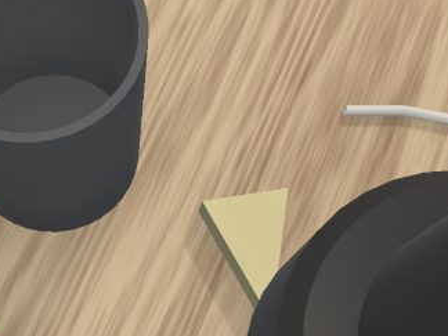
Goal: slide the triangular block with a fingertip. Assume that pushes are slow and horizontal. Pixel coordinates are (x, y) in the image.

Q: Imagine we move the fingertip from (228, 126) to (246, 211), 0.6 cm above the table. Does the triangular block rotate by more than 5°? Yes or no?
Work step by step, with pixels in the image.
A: In the image, it goes mostly down.
The center of mass is at (250, 240).
The push's line passes through the center of mass.
Pushing down, through the center of mass, slides it with almost no turn.
Answer: No
